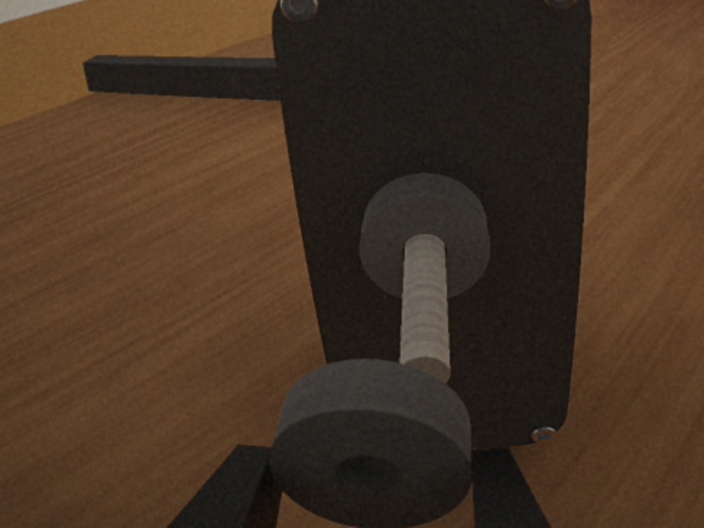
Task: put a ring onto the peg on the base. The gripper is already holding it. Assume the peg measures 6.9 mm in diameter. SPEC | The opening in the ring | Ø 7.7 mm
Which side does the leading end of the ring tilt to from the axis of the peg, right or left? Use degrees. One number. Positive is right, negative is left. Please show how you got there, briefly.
Leading end at (375, 424)
10 mm back along its center line: (368, 487)
If it were straight, that would be at (370, 489)
The difference has a component of 2.4 px left
At about 9.18 px/mm, that's 2.4 / 9.18 = 0.3 mm
Its rear end leans asin(0.3 / 10) = 2° that way, so its leading end points right
=> 2
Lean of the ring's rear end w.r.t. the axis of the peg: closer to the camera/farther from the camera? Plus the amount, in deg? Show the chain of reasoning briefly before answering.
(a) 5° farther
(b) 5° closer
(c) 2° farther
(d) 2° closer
If it were straight, the ring would be seen about 50° from end-on
It's seen about 48° from end-on
Its rear end leans 50 - 48 = 2° closer to the camera, so its leading end points farther from the camera
=> d
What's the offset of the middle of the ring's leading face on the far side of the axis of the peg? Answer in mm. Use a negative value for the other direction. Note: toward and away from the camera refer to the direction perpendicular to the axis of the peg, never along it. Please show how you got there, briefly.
Leading end at (375, 424), peg at (424, 374)
Gap along the axis ≈ 11.4 mm
Pushed straight on, it lands at (380, 360)
Its miss has a component of 11.4 px closer to the camera
Scale that way ≈ 5.04 px/mm
Offset = 11.4 / 5.04 = 2.3 mm
=> -2.3
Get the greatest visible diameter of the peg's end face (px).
51
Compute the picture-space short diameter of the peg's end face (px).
34
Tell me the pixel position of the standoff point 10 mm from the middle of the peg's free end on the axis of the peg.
(424, 429)
